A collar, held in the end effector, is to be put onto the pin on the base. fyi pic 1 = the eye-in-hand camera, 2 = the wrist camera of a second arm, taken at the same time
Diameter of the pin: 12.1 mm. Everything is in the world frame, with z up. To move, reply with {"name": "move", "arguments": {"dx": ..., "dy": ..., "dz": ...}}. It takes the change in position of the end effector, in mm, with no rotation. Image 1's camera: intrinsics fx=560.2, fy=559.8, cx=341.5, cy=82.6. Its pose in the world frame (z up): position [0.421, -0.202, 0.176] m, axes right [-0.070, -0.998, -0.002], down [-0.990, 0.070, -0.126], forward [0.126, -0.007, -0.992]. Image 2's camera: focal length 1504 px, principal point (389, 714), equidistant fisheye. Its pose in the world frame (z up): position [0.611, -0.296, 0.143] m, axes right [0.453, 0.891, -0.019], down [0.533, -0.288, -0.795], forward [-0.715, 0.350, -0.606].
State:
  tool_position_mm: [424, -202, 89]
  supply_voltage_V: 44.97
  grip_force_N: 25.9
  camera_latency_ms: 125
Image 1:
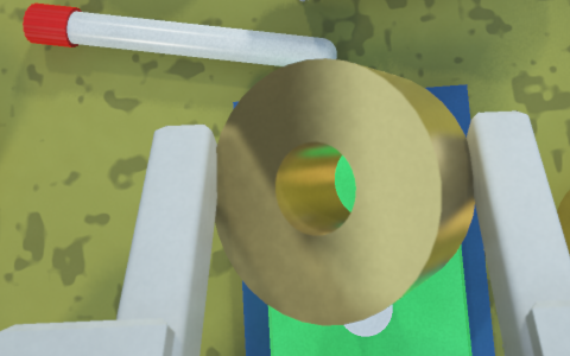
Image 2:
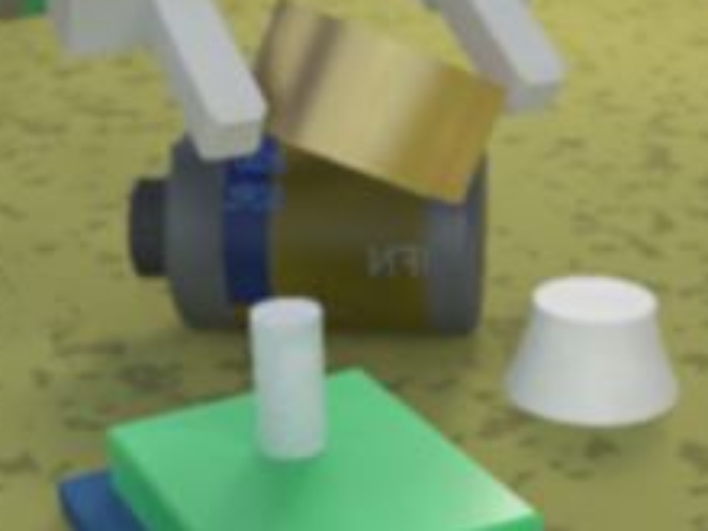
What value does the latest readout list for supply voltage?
44.97 V

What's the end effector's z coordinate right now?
89 mm

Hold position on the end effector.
{"name": "move", "arguments": {"dx": 0, "dy": 0, "dz": 0}}

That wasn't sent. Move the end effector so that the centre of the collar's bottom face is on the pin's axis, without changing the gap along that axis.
{"name": "move", "arguments": {"dx": -30, "dy": 1, "dz": 0}}
